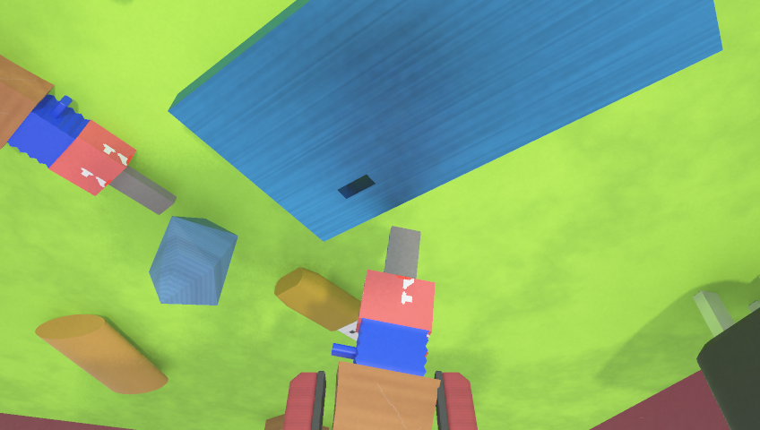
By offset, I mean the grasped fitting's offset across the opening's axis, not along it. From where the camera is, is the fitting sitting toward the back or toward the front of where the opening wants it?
back
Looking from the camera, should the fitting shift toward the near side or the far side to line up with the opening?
Near side
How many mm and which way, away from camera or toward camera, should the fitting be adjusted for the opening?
13 mm toward the camera.
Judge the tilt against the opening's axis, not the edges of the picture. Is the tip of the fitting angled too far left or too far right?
Too far right
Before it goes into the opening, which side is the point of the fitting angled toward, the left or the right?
It's angled toward the right.
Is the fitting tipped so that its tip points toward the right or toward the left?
Its tip points toward the right.
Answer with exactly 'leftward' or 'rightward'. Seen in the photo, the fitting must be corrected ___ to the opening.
leftward
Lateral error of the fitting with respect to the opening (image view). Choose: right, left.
Right
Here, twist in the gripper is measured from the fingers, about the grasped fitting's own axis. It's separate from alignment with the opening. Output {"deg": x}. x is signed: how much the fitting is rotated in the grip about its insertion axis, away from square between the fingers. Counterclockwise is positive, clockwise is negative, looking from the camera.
{"deg": -8}
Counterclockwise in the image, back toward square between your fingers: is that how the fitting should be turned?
Yes
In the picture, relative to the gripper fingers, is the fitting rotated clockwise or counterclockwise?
It's rotated clockwise.
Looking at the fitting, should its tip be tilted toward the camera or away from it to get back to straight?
away
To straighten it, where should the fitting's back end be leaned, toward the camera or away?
It should be leaned toward the camera.
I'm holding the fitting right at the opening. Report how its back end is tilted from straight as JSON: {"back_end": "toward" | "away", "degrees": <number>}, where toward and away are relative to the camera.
{"back_end": "away", "degrees": 4}
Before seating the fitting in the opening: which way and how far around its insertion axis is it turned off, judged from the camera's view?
clockwise 44°
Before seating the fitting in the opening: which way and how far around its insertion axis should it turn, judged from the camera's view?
counterclockwise 44°
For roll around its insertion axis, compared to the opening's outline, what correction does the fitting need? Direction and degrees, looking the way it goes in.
Counterclockwise 44°
